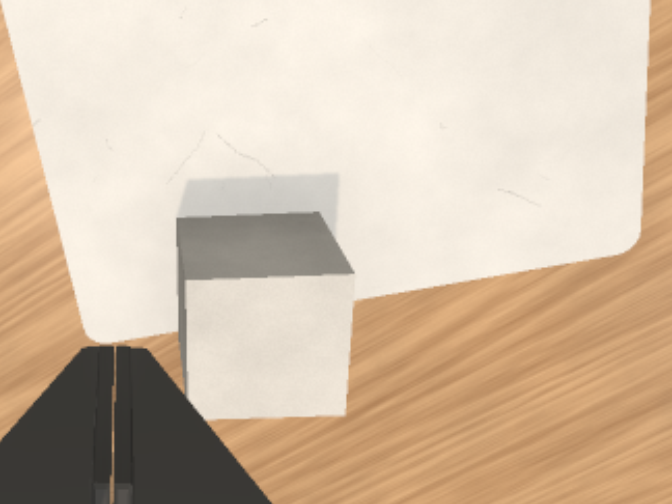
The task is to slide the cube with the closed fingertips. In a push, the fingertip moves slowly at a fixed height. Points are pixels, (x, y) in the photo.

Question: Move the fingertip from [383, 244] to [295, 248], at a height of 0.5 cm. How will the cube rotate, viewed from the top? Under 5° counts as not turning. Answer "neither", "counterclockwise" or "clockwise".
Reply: counterclockwise
